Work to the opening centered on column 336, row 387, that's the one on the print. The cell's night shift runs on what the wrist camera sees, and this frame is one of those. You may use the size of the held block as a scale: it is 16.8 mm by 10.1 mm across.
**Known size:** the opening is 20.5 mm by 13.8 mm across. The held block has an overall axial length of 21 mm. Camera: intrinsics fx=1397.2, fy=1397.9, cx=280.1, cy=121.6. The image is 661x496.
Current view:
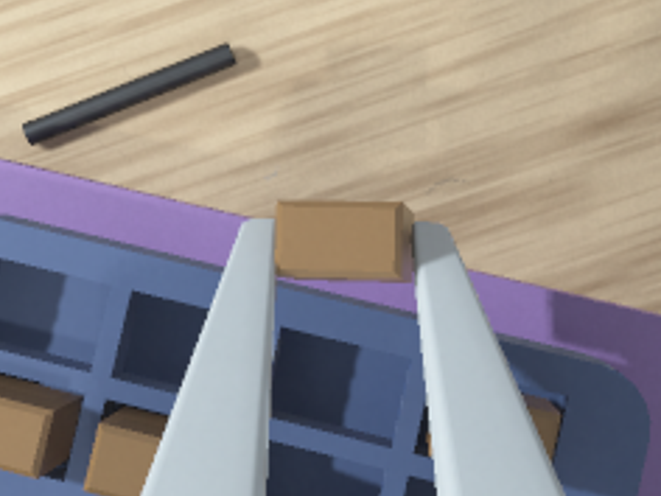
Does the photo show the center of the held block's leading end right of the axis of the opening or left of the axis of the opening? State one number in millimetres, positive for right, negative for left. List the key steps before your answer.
Leading end at [356, 246], opening at [336, 387]
Gap along the axis ≈ 9.7 mm
Pushed straight in, it lands at [358, 246]
Its miss has a component of 23.0 px right
Scale that way ≈ 6.6 px/mm
Offset = 23.0 / 6.6 = 3.5 mm
Answer: 3.5
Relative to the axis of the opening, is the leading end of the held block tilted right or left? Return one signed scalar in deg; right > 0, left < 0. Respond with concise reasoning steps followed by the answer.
Leading end at [356, 246]
20 mm back along its center line: [338, 239]
If it were straight, that would be at [351, 248]
The difference has a component of 12.6 px left
At about 7.63 px/mm, that's 12.6 / 7.63 = 1.7 mm
Its tail end leans asin(1.7 / 20) = 5° that way, so its leading end points right
Answer: 5
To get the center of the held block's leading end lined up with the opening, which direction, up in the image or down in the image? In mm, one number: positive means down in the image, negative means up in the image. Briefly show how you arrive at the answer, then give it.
Leading end at [356, 246], opening at [336, 387]
Gap along the axis ≈ 9.7 mm
Pushed straight in, it lands at [358, 246]
Its miss has a component of 140.9 px up in the image
Scale that way ≈ 6.65 px/mm
Offset = 140.9 / 6.65 = 21.2 mm
Answer: 21.2
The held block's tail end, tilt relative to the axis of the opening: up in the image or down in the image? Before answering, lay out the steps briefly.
Leading end at [356, 246]
20 mm back along its center line: [338, 239]
If it were straight, that would be at [351, 248]
The difference has a component of 9.2 px up in the image
At about 7.66 px/mm, that's 9.2 / 7.66 = 1.2 mm
Its tail end leans asin(1.2 / 20) = 3° that way, so its leading end points down in the image
Answer: Up
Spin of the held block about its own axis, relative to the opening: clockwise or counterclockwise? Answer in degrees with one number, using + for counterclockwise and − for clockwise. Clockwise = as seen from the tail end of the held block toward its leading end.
12
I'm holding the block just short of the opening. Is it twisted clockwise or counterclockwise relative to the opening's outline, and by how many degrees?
Counterclockwise, 12 degrees.
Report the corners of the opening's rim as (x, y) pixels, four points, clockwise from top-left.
[280, 326], [412, 358], [392, 448], [260, 415]
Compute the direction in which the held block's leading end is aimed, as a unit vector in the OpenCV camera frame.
[0.17, 0.14, 0.98]
